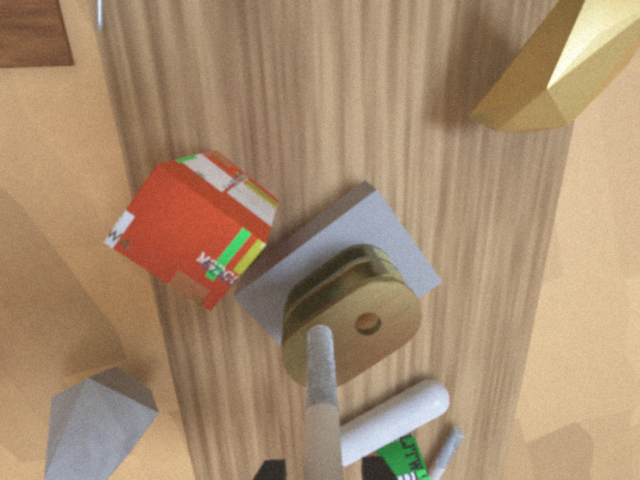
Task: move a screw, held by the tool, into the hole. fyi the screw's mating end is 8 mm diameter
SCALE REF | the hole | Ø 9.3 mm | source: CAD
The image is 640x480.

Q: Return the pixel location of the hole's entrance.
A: (367, 324)

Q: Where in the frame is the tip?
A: (320, 334)

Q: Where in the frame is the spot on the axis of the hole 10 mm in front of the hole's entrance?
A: (374, 341)

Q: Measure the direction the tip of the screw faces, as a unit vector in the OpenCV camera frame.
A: [-0.01, -0.40, 0.92]

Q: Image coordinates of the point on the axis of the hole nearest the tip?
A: (373, 338)

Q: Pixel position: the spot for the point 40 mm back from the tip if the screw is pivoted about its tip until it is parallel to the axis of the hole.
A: (332, 449)

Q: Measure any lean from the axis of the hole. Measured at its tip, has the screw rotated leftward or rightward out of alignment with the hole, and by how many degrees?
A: Rightward, 3.5°

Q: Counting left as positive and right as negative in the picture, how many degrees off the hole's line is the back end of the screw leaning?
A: 3.5°

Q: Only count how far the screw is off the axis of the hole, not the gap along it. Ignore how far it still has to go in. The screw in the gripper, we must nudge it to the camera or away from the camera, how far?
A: Away from the camera, 6.2 mm.

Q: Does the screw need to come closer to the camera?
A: No.

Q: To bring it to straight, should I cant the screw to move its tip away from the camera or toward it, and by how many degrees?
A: Tip away from the camera, 4.0°

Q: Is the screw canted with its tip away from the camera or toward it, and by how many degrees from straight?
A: Tip toward the camera, 4.0°

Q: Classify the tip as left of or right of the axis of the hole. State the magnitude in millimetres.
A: Left, 16.3 mm

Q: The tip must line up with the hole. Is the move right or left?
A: Right
